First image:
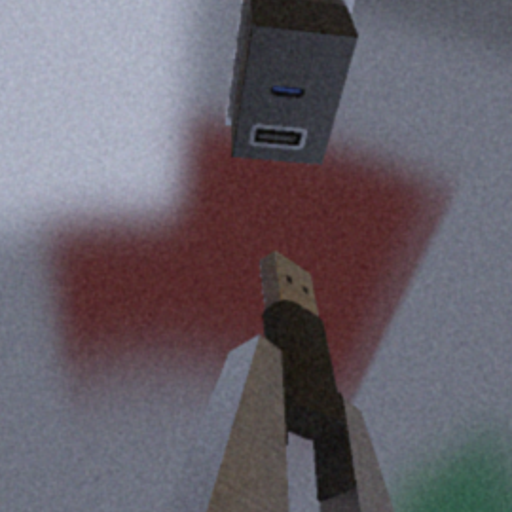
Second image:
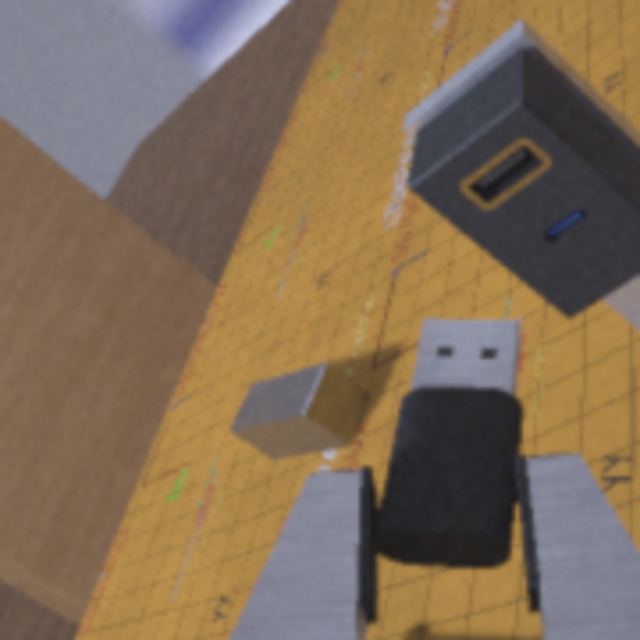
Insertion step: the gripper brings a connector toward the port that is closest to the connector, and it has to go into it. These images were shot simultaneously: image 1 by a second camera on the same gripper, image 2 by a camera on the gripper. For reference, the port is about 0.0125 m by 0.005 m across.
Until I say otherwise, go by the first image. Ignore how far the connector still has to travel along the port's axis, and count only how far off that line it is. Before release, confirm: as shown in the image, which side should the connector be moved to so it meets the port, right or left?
Right

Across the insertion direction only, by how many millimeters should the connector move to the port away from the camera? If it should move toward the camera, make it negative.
-5 mm

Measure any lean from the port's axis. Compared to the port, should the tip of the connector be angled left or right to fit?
Right.

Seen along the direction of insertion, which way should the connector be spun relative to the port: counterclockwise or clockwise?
It should be spun counterclockwise.

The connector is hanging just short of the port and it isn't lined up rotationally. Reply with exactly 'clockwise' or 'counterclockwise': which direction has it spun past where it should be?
clockwise
